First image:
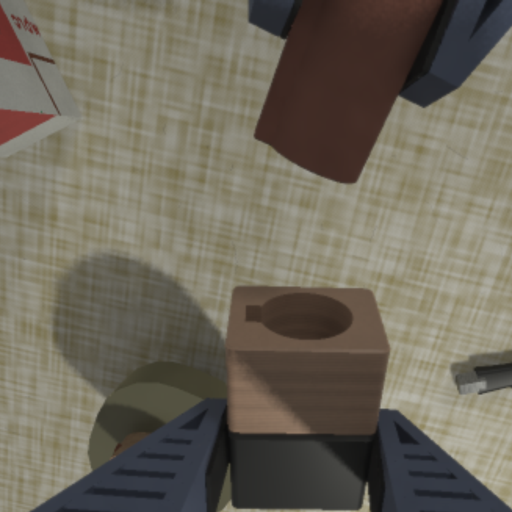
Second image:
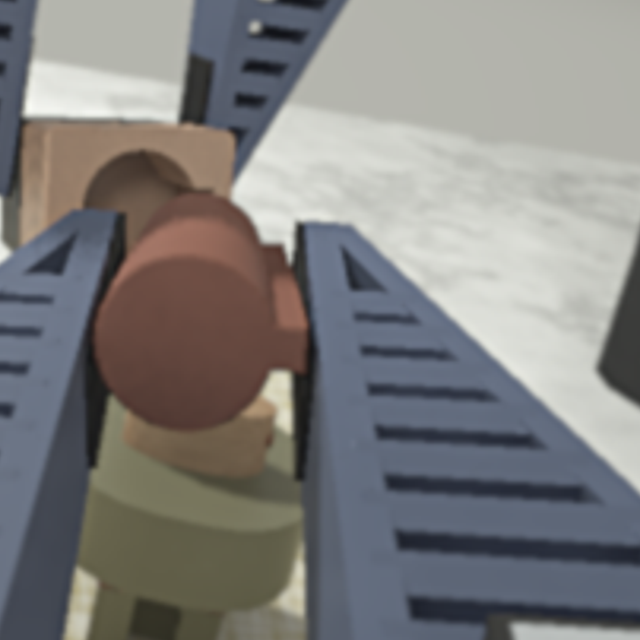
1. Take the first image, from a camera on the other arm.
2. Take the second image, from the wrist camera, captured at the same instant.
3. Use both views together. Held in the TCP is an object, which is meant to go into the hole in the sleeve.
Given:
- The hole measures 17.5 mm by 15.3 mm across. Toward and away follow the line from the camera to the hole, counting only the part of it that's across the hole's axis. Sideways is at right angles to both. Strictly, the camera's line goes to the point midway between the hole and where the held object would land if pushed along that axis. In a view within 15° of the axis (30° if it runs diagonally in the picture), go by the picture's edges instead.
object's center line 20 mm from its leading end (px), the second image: [193, 293]

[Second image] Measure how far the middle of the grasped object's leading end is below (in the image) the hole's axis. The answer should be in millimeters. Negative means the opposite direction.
1.7

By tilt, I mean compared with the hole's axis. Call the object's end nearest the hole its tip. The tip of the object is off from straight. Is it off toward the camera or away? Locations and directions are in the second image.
away

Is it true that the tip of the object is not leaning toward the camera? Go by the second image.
Yes
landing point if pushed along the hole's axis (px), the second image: [141, 225]
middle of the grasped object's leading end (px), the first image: [313, 161]
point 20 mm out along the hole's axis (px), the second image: [190, 231]
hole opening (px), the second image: [140, 209]
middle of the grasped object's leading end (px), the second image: [200, 254]
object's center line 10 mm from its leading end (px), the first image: [344, 86]
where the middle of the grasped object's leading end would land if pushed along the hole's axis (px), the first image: [304, 308]

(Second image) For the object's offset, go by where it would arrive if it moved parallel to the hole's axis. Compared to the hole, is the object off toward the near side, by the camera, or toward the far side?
Toward the far side, 1.0 mm.
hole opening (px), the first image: [305, 314]
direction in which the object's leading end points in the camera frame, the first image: [-0.38, 0.75, 0.54]

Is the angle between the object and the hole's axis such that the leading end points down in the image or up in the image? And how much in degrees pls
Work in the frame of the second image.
9° up

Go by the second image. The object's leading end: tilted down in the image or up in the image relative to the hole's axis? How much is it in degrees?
9° up
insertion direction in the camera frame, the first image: [-0.03, 0.79, 0.61]
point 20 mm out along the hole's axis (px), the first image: [313, 189]
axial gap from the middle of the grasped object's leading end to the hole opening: 23.1 mm
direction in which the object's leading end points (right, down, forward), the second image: [0.06, -0.11, 0.99]
